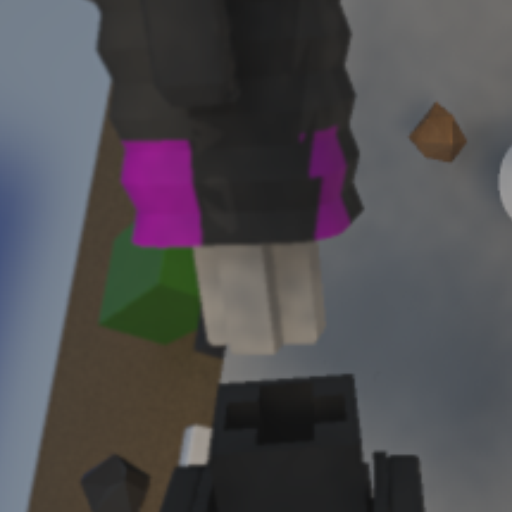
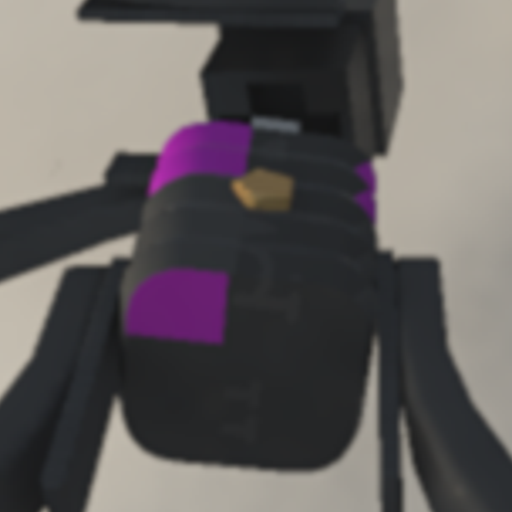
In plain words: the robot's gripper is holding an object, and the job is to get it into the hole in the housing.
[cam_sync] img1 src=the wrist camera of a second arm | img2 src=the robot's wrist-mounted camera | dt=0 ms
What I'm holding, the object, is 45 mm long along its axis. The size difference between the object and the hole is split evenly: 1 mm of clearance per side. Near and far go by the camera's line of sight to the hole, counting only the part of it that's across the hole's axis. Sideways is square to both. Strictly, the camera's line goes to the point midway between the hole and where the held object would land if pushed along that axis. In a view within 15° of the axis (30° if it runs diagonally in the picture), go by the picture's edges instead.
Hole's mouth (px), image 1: (285, 411)
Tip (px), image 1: (268, 337)
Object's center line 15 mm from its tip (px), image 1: (253, 221)
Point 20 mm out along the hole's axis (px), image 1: (268, 273)
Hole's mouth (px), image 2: (282, 140)
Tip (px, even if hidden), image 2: (271, 170)
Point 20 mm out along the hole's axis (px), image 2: (253, 213)
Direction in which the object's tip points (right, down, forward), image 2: [-0.06, -0.56, 0.83]
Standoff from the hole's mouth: 11.0 mm
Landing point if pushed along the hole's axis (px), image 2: (286, 132)
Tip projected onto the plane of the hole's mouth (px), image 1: (277, 410)
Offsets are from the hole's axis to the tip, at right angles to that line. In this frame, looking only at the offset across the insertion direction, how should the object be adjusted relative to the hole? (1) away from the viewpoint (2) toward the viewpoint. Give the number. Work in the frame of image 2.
1
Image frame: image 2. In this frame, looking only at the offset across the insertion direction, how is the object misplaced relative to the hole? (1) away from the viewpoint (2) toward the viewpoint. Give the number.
2
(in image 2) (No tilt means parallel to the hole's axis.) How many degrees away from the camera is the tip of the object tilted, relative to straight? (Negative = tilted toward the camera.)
4°
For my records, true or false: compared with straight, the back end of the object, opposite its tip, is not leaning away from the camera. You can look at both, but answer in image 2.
True
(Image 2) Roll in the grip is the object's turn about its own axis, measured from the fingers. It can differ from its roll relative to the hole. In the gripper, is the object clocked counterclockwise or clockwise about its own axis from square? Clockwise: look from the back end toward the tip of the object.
Clockwise
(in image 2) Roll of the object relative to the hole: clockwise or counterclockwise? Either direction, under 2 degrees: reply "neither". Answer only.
Clockwise
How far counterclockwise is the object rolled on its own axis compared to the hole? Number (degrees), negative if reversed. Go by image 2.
-13
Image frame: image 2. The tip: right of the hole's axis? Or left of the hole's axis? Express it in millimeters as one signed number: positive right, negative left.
0.1
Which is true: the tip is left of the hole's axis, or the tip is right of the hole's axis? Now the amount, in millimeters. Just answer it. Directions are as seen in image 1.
1.1 mm left
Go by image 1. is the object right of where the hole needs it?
no
